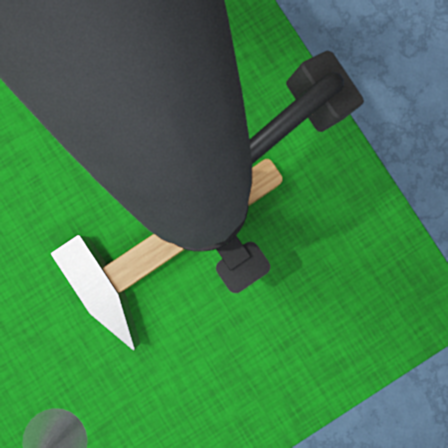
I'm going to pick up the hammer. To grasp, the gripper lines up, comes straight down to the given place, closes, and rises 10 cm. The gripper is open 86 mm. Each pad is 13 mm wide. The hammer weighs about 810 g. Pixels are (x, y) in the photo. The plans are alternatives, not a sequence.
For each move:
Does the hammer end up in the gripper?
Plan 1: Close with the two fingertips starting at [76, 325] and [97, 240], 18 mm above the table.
No
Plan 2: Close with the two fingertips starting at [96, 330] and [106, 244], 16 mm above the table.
No
